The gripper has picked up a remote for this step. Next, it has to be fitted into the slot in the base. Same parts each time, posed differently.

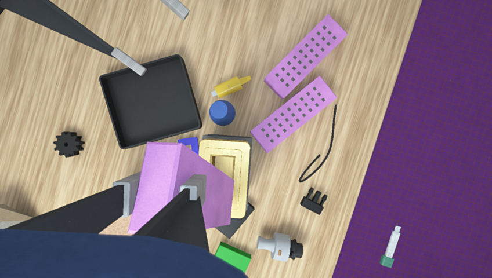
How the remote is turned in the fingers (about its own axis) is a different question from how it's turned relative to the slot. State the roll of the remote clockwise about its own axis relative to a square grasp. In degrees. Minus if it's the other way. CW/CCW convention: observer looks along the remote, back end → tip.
2
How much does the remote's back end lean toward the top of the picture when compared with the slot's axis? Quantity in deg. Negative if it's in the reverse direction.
20
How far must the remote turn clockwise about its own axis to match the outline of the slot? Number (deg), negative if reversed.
1
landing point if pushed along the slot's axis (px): (224, 197)

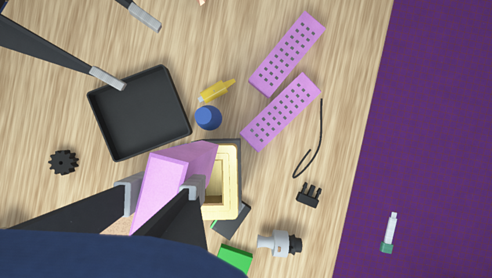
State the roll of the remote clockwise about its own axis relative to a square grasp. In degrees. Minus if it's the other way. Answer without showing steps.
12
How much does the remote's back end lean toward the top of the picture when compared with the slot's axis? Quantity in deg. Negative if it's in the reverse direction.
0
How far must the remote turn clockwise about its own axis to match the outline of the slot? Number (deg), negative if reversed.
-16
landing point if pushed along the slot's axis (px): (206, 160)

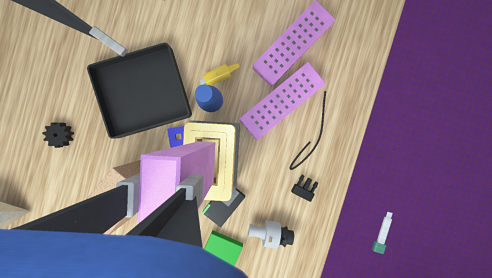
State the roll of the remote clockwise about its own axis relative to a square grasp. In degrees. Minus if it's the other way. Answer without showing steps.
0
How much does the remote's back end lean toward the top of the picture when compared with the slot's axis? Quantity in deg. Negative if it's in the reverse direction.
0
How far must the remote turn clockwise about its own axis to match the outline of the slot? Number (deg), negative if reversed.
0
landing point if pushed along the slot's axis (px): (206, 161)

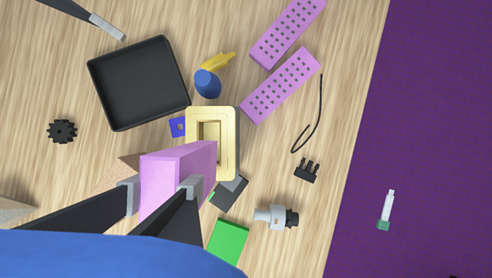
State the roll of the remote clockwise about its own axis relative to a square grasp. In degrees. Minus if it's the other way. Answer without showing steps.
-1
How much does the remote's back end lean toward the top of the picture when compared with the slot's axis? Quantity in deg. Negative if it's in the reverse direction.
-1
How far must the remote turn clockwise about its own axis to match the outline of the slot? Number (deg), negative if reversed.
-2
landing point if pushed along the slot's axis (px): (209, 159)

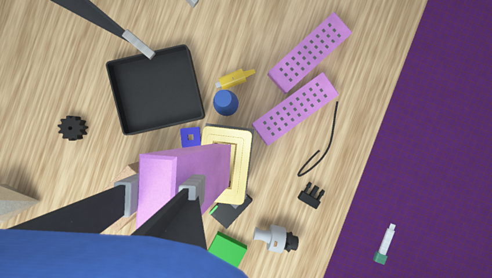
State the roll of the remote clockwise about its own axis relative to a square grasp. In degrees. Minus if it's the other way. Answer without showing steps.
0
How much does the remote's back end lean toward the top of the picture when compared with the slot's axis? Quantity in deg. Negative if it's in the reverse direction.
1
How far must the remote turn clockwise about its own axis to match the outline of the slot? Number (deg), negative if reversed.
4
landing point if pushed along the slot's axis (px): (222, 162)

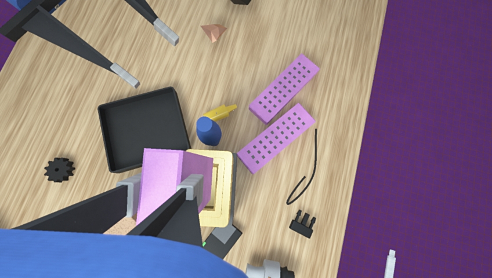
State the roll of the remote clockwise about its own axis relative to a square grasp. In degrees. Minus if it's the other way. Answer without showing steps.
0
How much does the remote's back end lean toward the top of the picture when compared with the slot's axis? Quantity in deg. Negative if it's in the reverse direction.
-5
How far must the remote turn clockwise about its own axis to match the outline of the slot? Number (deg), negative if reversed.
0
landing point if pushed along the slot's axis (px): (205, 178)

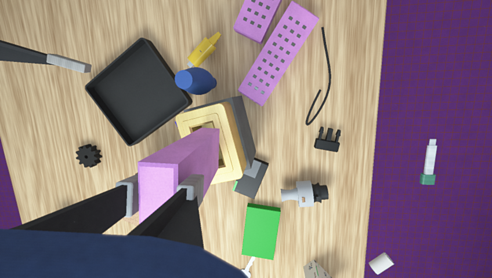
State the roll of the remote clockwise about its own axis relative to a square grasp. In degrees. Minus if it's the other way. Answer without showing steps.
0
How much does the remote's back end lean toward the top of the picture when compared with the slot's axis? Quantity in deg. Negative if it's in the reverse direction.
2
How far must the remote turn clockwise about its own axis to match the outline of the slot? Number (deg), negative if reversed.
-17
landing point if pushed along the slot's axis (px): (210, 147)

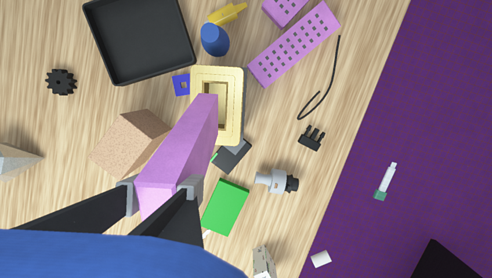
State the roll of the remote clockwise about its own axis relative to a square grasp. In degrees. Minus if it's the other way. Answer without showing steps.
0
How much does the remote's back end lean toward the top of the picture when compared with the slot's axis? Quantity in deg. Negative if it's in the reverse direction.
-15
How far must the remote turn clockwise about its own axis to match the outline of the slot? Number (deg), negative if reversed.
0
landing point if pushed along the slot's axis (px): (211, 112)
